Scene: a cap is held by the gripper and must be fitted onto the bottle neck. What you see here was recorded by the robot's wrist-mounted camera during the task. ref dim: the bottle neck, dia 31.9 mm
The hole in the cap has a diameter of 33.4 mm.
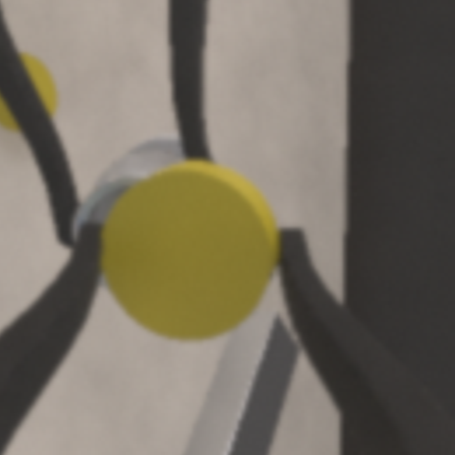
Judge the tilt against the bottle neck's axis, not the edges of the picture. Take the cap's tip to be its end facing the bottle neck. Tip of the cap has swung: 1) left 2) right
2
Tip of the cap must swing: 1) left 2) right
1
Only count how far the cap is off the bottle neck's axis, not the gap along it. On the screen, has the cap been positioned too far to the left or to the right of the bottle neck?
It has been positioned too far to the right.
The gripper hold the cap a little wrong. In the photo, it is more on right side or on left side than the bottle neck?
Right side
